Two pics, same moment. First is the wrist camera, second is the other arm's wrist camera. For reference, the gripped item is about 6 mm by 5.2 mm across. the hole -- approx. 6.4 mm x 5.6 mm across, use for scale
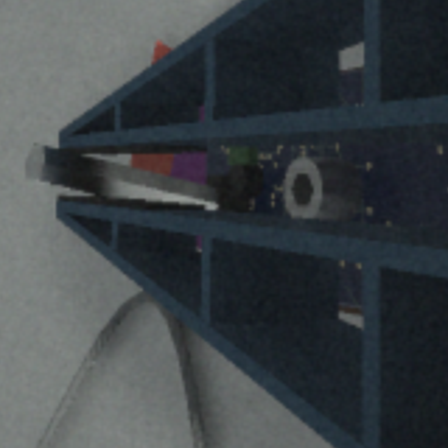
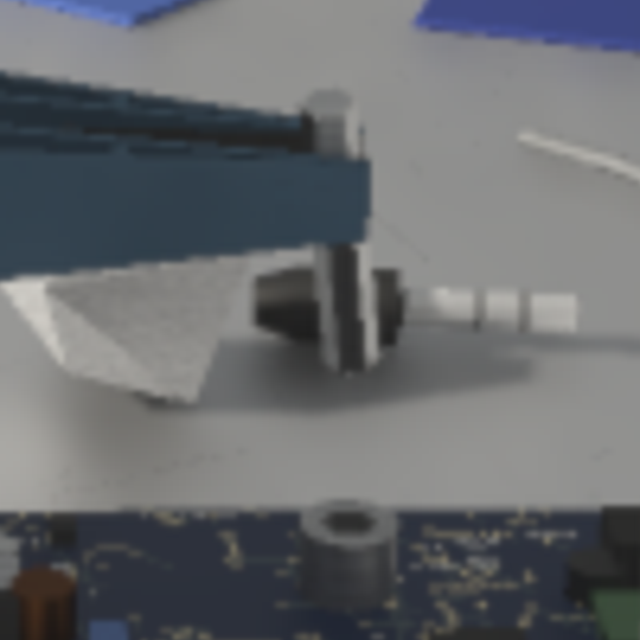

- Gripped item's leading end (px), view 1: [208, 203]
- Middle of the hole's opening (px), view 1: [302, 189]
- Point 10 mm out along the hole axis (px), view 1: [251, 188]
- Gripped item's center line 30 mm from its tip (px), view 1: [46, 165]
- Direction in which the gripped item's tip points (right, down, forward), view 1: [0.83, 0.25, 0.50]
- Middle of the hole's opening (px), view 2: [349, 522]
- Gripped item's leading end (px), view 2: [352, 360]
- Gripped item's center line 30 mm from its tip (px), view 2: [329, 118]
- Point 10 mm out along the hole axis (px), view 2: [353, 440]
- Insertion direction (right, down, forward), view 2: [-0.07, 0.91, 0.42]
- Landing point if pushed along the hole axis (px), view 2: [343, 511]
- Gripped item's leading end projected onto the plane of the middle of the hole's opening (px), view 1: [303, 205]

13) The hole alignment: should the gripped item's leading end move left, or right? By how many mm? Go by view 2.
Right, 0.7 mm

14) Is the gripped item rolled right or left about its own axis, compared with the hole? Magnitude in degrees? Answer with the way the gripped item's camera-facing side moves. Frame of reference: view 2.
Can't tell exactly from this view: somewhere between 9° left and 19° right. A closer look or another angle would help.

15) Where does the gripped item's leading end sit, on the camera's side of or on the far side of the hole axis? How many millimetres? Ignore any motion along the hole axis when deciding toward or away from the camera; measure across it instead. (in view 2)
Far side, 2.6 mm

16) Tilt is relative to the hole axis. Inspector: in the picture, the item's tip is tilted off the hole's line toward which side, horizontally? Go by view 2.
Right

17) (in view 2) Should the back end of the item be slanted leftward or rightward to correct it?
It should be slanted rightward.

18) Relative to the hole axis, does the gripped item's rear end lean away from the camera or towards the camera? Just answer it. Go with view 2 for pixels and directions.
Towards

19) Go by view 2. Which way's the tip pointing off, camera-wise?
Away from the camera.
